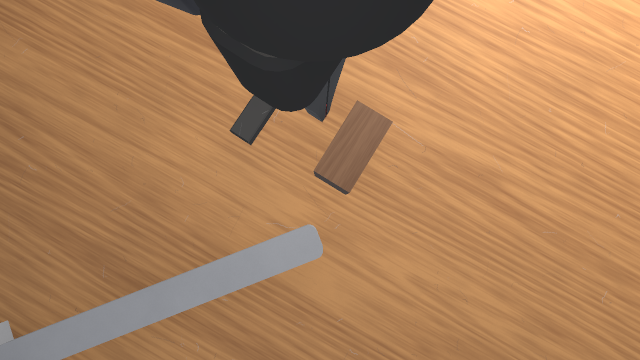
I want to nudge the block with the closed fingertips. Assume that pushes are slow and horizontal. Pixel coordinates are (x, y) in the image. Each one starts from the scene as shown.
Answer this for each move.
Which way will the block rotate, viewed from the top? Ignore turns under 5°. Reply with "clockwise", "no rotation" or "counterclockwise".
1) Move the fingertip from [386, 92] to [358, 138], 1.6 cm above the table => no rotation
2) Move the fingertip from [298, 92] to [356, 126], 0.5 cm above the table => clockwise
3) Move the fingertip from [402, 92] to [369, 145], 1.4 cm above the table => clockwise
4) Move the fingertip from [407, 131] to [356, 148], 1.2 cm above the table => counterclockwise
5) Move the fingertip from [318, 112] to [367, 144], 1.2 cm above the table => clockwise
